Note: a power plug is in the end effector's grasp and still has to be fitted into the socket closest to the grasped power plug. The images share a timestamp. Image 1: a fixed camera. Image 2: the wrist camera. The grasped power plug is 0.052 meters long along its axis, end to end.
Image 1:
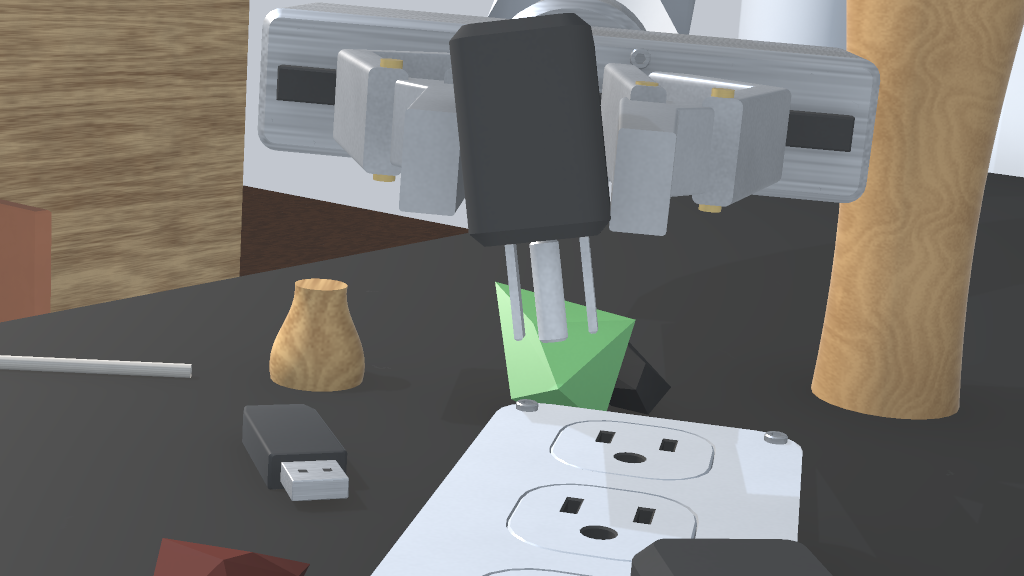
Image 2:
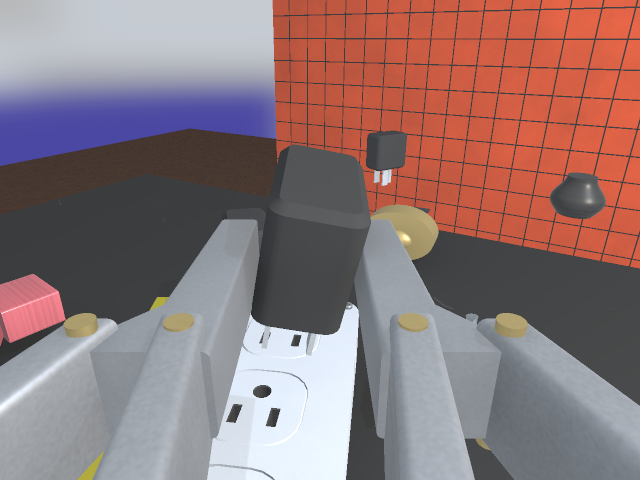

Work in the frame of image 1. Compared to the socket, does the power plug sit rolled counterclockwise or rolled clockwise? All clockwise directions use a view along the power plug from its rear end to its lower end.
counterclockwise
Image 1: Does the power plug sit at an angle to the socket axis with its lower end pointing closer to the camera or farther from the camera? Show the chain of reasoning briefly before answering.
If it were straight, the power plug would be seen about 76° from end-on
It's seen about 85° from end-on
Its rear end leans 85 - 76 = 9° farther from the camera, so its lower end points closer to the camera
=> closer
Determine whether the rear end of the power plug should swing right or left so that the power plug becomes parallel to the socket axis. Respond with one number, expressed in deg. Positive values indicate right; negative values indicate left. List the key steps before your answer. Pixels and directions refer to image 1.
Lower end at (555, 338)
50 mm back along its center line: (525, 40)
If it were straight, that would be at (580, 38)
The difference has a component of 56.5 px left
At about 6.1 px/mm, that's 56.5 / 6.1 = 9.3 mm
Its rear end leans asin(9.3 / 50) = 11° that way, so its lower end points right
=> 11
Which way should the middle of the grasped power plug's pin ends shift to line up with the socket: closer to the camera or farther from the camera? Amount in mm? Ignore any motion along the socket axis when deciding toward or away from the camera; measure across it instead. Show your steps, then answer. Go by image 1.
Image 1: lower end at (555, 338), socket at (603, 520)
Image 2: lower end at (288, 332), socket at (257, 403)
Let g be the gap along the axis, d the offset away from image 1's camera, and s the offset to the right in image 1
s ≈ -10.8 mm
In image 1 it looks 29.3 mm out along the axis: 0.94 g + 0.35 d + 0.01 s = 29.3
In image 2 it looks 19.0 mm out along the axis: 0.74 g - 0.67 d + 0.11 s = 19.0
Solving: g = 30.1 mm, d = 3.1 mm
=> closer, 3.1 mm
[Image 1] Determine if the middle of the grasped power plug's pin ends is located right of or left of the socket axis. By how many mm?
left, 10.8 mm
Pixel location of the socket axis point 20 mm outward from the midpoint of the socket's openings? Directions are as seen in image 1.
(614, 407)
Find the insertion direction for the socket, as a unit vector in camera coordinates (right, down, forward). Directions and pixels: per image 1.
[-0.07, 0.97, 0.21]
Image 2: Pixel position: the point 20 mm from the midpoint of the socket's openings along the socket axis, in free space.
(255, 353)
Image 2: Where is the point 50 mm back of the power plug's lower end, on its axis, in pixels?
(321, 181)
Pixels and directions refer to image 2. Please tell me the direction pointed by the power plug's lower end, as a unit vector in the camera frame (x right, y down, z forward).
[-0.19, 0.83, 0.52]
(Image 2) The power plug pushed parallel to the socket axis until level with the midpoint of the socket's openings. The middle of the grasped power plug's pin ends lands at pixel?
(290, 410)
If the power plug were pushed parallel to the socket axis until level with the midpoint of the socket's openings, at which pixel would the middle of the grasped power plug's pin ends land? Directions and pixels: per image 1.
(541, 508)
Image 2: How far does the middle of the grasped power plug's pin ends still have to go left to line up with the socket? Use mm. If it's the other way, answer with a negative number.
10.3
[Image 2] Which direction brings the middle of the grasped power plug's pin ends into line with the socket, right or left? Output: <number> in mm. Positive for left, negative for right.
10.3
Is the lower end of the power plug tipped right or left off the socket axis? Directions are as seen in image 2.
left
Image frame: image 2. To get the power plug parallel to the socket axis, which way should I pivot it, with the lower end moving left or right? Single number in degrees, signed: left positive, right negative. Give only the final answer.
-10
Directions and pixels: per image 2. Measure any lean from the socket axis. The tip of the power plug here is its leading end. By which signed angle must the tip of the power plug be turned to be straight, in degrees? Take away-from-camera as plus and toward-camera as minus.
-10°
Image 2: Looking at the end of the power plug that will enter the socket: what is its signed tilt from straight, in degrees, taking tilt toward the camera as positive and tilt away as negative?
-10°
